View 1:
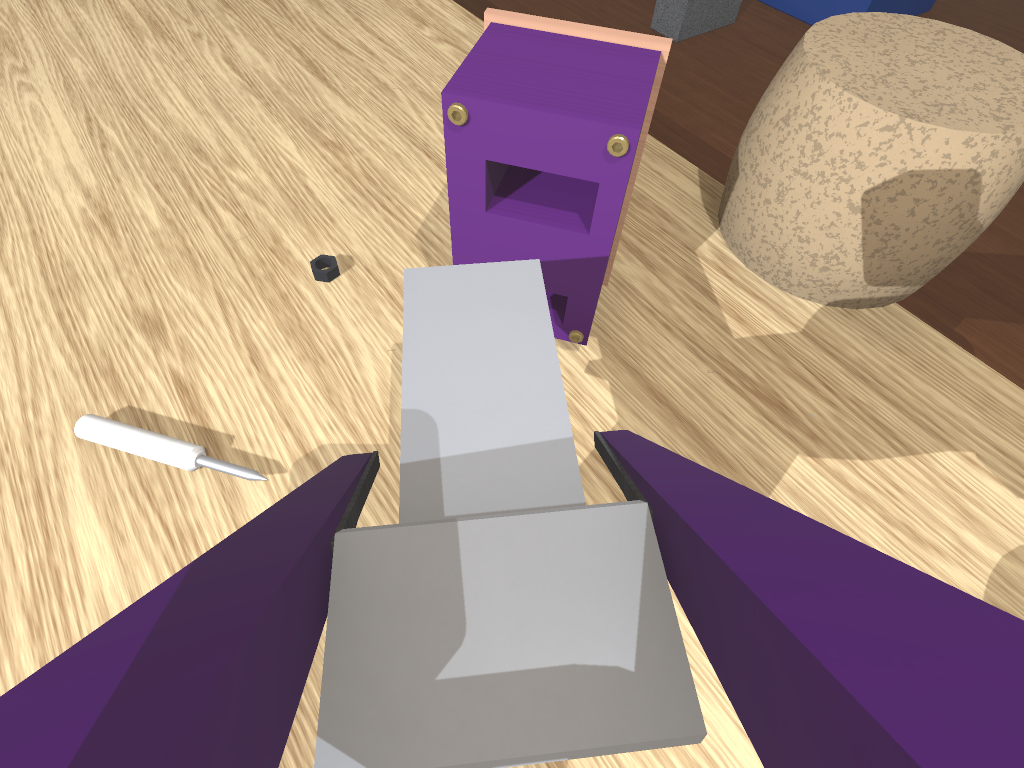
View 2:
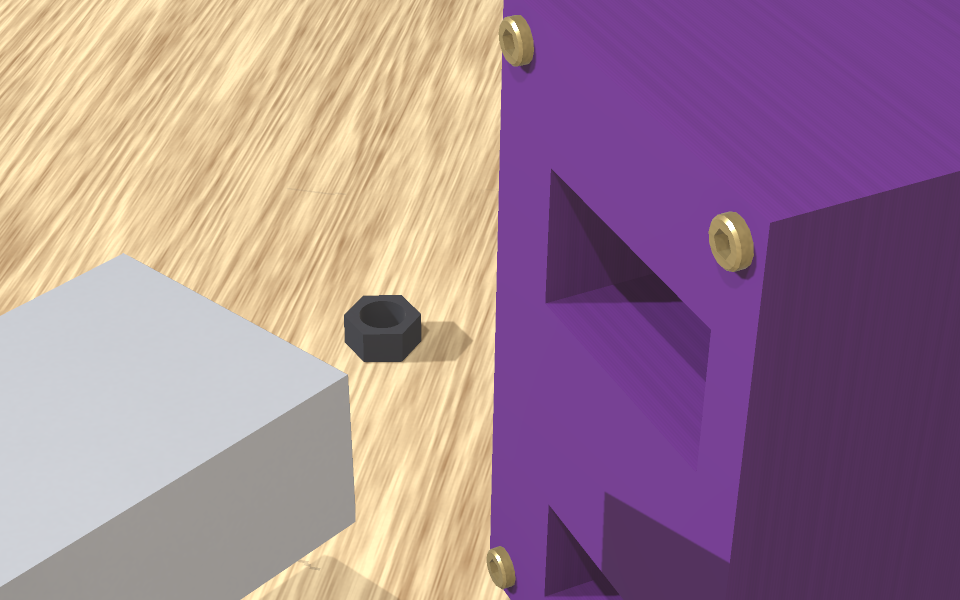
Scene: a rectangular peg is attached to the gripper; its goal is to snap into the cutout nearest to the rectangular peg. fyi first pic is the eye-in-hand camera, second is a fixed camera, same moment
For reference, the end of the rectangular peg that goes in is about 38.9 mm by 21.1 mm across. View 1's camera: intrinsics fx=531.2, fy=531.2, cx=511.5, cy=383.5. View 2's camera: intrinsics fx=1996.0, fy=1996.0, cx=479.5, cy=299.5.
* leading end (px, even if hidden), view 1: (474, 287)
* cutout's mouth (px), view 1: (539, 198)
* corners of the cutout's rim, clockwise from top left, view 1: (485, 159), (599, 183), (589, 235), (485, 212)
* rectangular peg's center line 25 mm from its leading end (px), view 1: (479, 351)
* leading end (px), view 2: (244, 380)
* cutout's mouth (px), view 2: (621, 315)
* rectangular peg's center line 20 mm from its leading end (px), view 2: (114, 456)
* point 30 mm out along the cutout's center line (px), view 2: (403, 377)
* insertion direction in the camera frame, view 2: [0.90, -0.24, 0.37]
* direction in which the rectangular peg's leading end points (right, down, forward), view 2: [0.67, -0.41, 0.62]
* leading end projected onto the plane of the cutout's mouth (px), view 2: (588, 285)
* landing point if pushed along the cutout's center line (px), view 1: (515, 195)

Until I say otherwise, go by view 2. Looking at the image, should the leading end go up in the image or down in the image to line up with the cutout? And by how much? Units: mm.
4.9 mm down

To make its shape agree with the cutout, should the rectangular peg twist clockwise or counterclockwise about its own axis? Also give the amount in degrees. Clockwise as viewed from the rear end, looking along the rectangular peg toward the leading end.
2.5° clockwise

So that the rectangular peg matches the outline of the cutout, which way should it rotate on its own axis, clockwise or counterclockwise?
clockwise

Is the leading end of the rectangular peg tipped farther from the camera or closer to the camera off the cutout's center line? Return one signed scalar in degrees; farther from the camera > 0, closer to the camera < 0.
17.3

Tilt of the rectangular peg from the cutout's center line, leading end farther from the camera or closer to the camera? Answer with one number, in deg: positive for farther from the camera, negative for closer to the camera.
17.3

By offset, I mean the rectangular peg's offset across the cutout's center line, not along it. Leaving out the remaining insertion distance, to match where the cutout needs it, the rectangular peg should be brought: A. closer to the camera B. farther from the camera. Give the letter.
A
